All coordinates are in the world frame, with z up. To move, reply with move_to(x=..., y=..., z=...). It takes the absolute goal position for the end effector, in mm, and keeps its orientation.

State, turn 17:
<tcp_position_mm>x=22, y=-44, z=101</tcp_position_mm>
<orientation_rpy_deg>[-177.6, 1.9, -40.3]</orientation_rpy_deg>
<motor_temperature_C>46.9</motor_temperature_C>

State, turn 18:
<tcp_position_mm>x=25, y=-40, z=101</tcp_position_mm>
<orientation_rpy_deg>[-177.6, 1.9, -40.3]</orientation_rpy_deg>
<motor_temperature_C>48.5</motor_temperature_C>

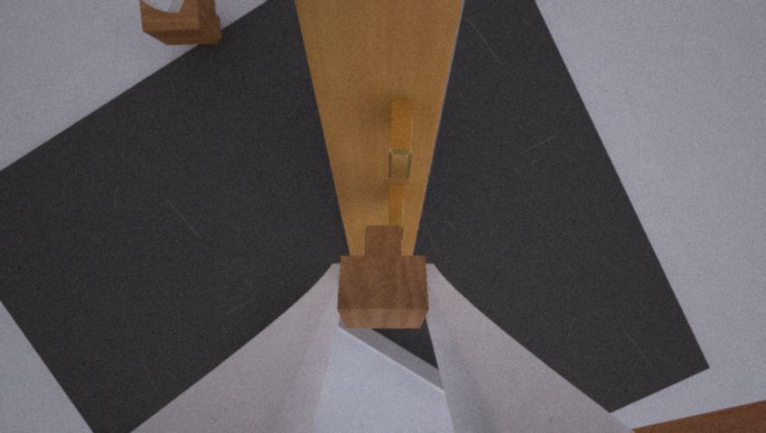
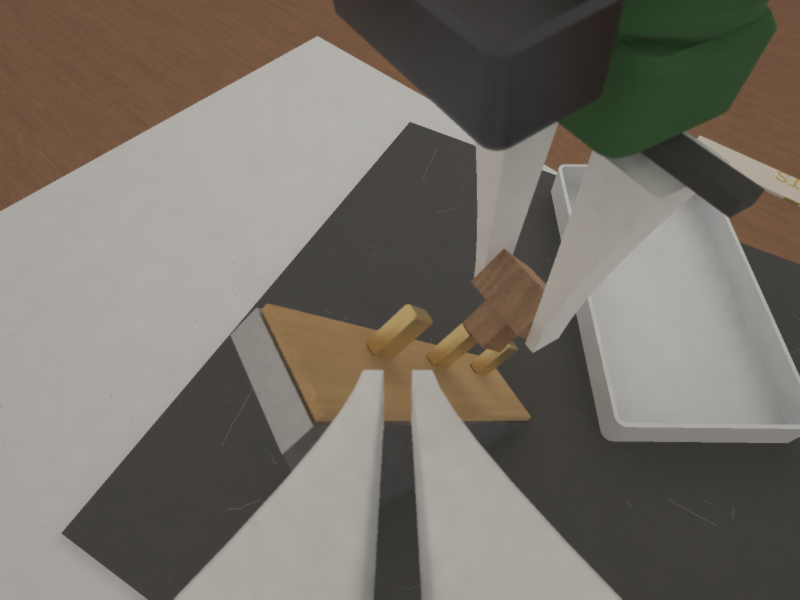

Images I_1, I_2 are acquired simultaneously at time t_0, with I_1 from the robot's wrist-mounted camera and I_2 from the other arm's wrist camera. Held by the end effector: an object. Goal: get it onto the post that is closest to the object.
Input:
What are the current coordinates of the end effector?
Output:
x=25, y=-40, z=101
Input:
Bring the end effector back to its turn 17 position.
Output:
move_to(x=22, y=-44, z=101)
